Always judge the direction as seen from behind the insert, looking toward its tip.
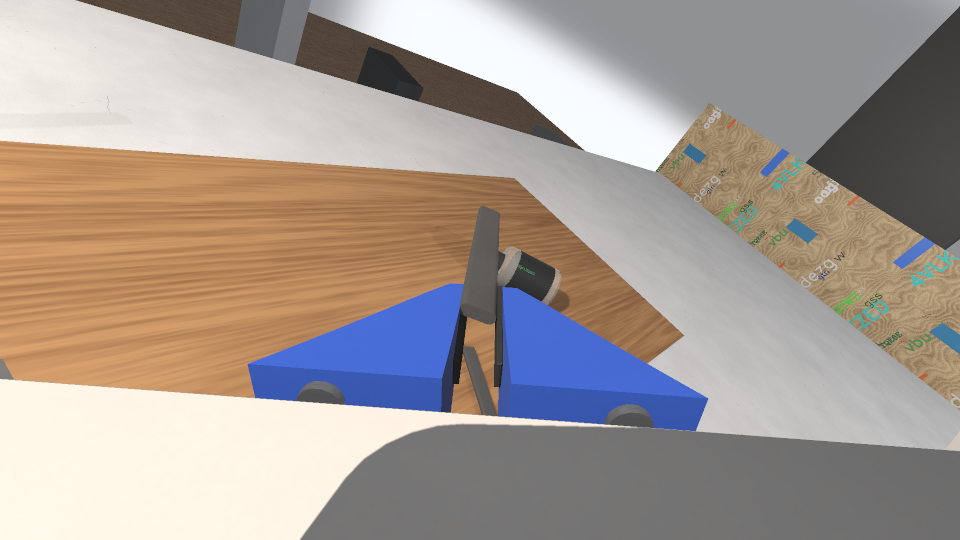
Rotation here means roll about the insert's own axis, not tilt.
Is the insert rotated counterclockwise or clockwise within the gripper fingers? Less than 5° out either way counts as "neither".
Clockwise

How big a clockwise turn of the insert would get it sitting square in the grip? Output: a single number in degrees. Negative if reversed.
-18.3
